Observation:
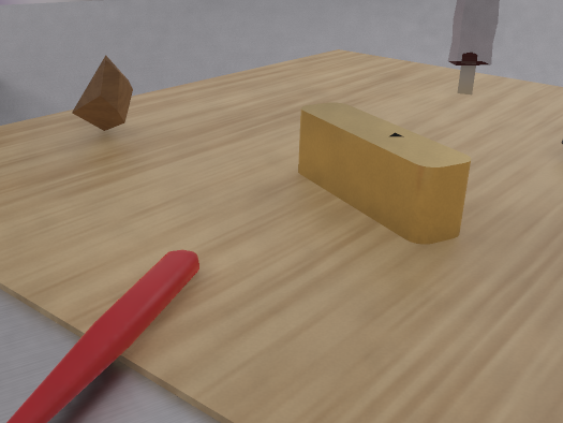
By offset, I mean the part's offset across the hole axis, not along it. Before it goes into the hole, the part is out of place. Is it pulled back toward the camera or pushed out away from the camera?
Pulled back
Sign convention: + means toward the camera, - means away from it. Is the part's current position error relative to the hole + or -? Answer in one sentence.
The error is +.
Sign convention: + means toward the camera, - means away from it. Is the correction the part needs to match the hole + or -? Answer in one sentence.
The correction is -.
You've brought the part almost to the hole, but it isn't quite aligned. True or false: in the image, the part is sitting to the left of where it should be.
False
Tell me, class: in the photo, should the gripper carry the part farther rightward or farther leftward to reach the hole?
It should carry it farther leftward.
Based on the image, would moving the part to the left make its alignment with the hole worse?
No
